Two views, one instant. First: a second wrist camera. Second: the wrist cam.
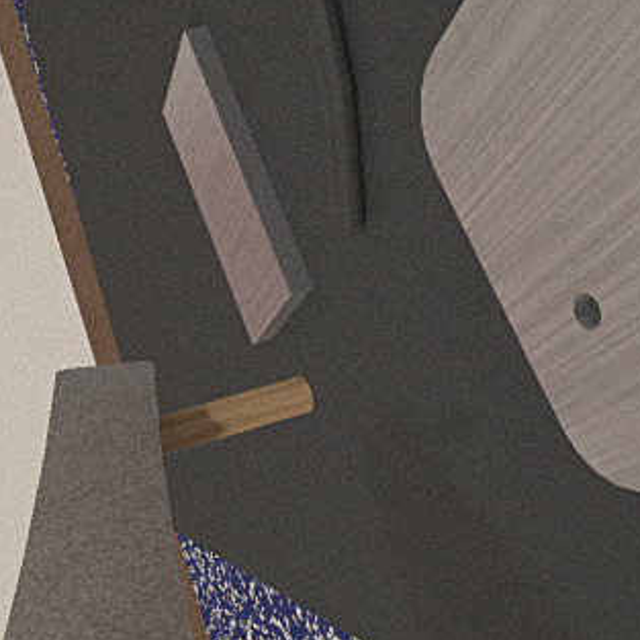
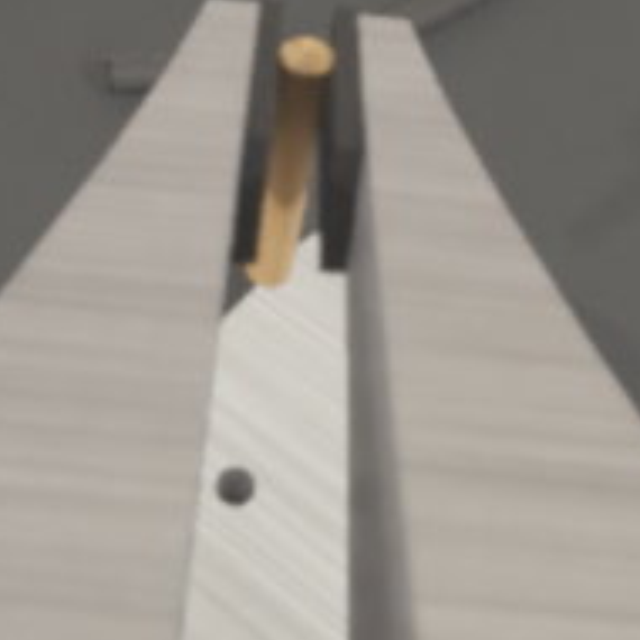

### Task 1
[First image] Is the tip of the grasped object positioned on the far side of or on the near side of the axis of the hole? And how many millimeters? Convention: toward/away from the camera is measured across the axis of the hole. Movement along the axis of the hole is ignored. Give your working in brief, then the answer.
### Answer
The first image: leading end at [304, 393], hole at [587, 311]
The second image: leading end at [269, 268], hole at [235, 486]
Let g be the gap along the axis, d the offset away from the first image's camera, and s the offset downward in the first image
s ≈ -0.6 mm
In the first image it looks 33.5 mm out along the axis: 0.8 g + 0.6 d = 33.5
In the second image it looks 0.0 mm across the axis (right is positive): -0.73 d - 0.68 s = 0.0
Solving: g = 41.5 mm, d = 0.6 mm
So: far side, 0.6 mm

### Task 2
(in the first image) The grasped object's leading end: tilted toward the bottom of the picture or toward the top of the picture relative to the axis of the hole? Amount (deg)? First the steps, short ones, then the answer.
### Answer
Leading end at [304, 393]
10 mm back along its center line: [233, 414]
If it were straight, that would be at [233, 415]
The difference has a component of 0.8 px toward the top of the picture
At about 7.77 px/mm, that's 0.8 / 7.77 = 0.1 mm
Its back end leans asin(0.1 / 10) = 1° that way, so its leading end points toward the bottom of the picture
So: down, 1°
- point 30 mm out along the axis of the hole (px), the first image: [385, 373]
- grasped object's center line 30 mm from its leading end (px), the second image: [306, 61]
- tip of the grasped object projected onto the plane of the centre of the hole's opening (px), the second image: [236, 479]
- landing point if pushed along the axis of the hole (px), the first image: [582, 308]

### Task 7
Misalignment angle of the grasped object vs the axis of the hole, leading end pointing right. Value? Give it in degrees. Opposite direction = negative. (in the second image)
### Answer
-1
